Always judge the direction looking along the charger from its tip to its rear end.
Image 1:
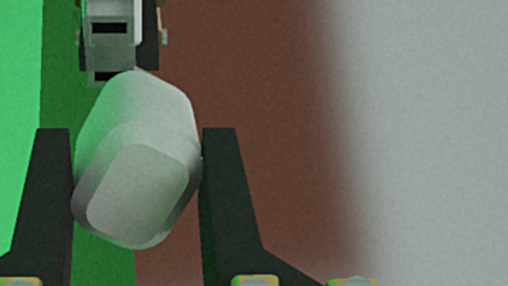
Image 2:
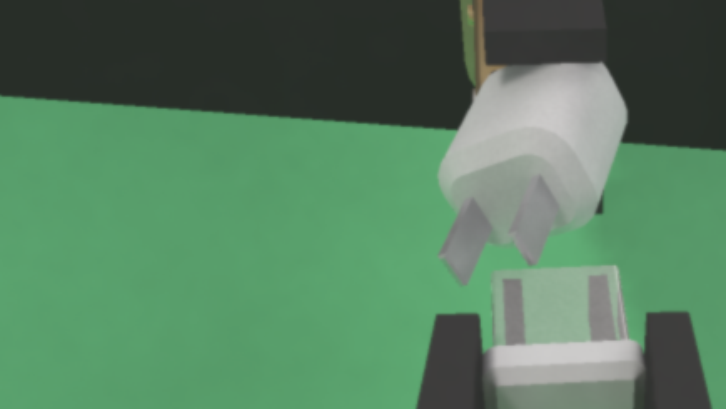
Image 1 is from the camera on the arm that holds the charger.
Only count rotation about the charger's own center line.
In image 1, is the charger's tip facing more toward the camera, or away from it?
away
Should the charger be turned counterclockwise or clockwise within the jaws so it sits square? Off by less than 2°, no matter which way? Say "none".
clockwise
